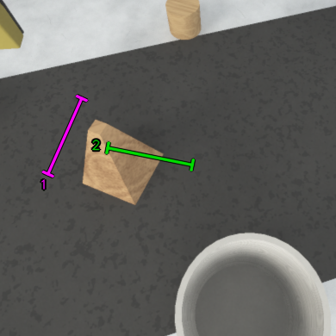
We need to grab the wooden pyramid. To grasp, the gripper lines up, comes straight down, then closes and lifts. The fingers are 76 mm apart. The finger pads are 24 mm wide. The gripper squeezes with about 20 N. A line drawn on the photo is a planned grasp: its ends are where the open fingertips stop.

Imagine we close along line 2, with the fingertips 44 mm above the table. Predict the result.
A finger hits the wooden pyramid on the way in.
